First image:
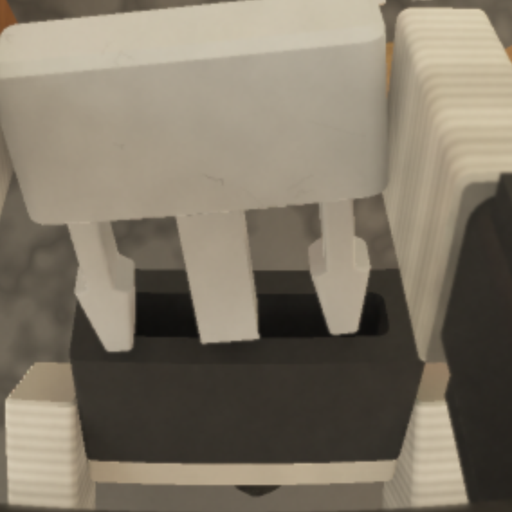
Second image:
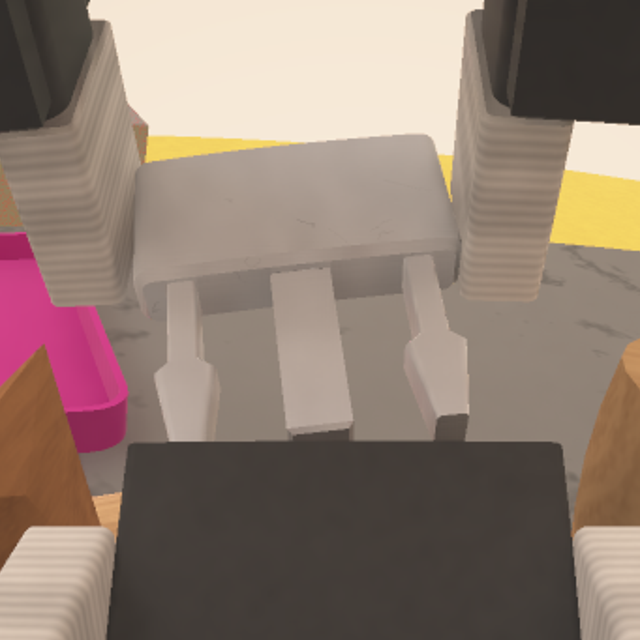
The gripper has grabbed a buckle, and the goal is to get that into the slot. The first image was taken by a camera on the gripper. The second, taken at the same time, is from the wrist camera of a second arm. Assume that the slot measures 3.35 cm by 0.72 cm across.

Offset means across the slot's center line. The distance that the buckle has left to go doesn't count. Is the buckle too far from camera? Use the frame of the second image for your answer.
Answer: No

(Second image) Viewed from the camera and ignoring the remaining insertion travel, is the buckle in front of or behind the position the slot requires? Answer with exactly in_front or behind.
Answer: in_front

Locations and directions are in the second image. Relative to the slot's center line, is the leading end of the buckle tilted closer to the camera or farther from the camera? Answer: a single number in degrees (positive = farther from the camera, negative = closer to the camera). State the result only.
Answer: -0.8

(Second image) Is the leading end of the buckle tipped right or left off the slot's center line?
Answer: Right

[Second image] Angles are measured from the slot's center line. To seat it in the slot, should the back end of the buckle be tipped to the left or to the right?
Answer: right

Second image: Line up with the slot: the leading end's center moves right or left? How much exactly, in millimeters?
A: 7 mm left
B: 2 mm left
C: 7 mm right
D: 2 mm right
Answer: D

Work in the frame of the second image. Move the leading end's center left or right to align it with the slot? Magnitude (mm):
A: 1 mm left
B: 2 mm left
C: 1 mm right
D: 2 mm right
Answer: D
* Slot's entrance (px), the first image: (248, 315)
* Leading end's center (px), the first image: (230, 325)
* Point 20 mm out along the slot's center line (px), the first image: (254, 190)
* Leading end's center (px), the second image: (321, 444)
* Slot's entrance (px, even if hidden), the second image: (345, 479)
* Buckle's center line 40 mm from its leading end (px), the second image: (285, 167)
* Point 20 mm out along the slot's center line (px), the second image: (346, 320)
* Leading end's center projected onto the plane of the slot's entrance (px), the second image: (321, 462)
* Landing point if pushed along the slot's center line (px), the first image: (229, 336)
